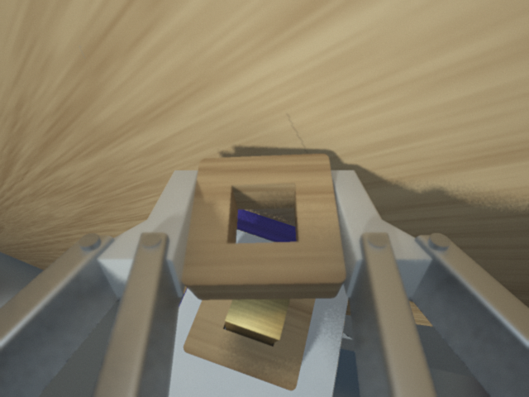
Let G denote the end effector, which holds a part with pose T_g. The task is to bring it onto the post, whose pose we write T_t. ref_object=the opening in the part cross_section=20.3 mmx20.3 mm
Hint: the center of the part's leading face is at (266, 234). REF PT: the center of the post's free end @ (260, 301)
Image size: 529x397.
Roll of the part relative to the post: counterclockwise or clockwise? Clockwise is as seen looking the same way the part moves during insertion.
counterclockwise

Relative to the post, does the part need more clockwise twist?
Yes.

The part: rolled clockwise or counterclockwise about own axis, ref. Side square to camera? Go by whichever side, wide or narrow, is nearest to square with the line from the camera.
clockwise

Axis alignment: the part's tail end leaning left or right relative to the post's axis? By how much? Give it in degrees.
left, 10.4°

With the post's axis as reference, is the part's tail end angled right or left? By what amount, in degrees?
left, 10.4°

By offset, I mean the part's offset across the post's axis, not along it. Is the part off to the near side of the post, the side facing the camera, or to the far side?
far

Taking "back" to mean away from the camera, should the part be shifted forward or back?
forward
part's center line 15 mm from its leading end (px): (263, 212)
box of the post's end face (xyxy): [225, 267, 293, 340]
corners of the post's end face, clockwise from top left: (243, 267), (293, 284), (279, 340), (225, 320)
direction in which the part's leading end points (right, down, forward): [0.07, 0.54, 0.84]
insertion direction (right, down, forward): [-0.11, 0.49, 0.87]

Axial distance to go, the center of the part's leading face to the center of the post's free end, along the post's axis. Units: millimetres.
Can't tell exactly when looking along the axis: probably 5 to 17 mm. A side view would help.
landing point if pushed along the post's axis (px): (262, 246)
